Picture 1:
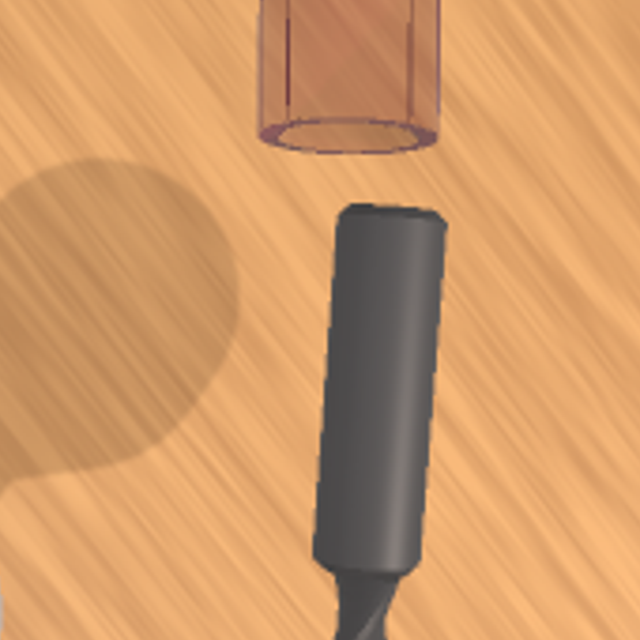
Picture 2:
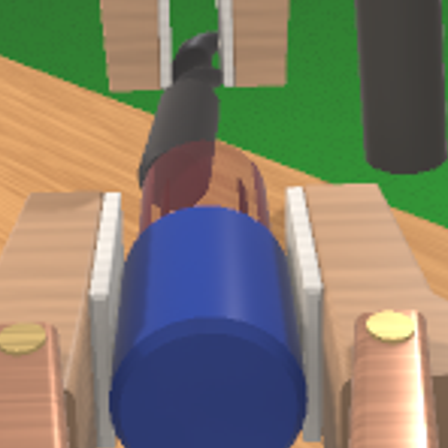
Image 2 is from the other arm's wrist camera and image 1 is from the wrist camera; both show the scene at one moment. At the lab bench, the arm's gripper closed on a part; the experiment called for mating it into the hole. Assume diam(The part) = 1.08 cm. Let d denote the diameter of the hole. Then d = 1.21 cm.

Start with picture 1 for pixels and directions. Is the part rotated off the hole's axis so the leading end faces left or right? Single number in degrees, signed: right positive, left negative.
4
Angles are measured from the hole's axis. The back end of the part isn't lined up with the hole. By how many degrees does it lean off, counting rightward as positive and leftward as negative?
-4°
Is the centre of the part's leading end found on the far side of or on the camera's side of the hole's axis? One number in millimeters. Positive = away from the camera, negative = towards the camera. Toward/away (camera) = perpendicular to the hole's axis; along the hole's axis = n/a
0.4
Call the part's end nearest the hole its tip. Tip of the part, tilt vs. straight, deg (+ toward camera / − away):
6°
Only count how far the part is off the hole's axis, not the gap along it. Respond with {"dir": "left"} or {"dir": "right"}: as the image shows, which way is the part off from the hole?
{"dir": "right"}
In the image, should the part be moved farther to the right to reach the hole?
No
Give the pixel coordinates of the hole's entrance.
(348, 137)
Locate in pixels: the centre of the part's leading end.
(393, 207)
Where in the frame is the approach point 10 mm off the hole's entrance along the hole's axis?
(347, 241)
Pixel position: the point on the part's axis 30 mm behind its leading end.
(369, 513)
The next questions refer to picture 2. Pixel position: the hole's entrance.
(204, 197)
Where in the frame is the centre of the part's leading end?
(173, 179)
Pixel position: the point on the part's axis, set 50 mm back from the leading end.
(195, 83)
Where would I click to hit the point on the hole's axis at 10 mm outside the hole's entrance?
(203, 165)
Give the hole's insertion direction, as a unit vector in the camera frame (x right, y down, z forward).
[0.03, 0.28, -0.96]
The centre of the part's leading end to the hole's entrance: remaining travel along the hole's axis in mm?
6.7 mm
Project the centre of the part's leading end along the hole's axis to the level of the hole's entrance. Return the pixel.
(172, 200)
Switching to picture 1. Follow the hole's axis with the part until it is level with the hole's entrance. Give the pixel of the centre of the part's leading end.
(393, 139)
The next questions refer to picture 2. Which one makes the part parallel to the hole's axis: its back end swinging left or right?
left
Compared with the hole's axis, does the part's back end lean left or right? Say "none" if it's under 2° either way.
right
